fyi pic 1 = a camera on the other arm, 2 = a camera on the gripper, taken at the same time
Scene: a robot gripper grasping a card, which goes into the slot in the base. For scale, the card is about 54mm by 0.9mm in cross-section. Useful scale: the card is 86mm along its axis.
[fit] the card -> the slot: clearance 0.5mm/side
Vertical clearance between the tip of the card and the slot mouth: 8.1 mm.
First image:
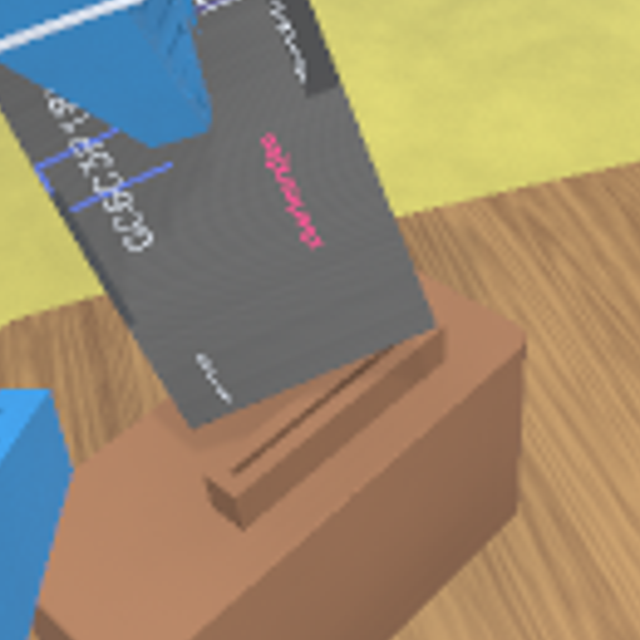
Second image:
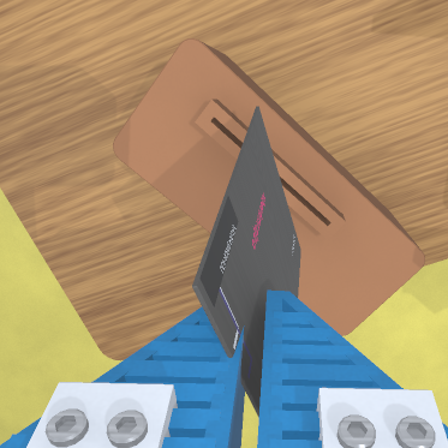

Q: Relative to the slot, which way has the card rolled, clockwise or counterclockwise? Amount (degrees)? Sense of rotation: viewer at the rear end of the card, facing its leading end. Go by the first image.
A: clockwise, 34.0°
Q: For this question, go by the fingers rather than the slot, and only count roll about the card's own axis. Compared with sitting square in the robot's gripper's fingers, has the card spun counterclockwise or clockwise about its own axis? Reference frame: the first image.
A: counterclockwise
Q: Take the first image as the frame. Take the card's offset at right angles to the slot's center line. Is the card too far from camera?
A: No
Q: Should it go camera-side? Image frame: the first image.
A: No.
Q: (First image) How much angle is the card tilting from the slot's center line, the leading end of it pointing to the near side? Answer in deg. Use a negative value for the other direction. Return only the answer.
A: +5.3
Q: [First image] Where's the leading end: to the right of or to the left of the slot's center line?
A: left
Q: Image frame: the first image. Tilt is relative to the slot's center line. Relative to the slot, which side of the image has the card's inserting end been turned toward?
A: Right
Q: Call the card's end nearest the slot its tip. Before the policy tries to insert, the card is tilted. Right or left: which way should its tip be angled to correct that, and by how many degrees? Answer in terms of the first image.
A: Left, 15.0 degrees
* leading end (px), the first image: [312, 378]
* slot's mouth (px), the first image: [329, 395]
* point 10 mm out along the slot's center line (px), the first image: [325, 361]
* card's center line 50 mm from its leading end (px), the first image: [211, 176]
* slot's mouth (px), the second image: [273, 174]
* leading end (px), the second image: [281, 185]
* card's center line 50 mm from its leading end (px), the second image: [266, 276]
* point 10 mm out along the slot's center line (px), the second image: [272, 179]
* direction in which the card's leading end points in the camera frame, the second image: [0.07, -0.64, 0.77]
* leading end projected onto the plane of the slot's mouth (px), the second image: [281, 181]
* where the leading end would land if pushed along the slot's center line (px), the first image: [316, 406]
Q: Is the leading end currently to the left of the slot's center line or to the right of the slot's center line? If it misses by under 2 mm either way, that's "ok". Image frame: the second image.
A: right
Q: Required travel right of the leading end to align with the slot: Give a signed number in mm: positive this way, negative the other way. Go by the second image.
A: -2.8
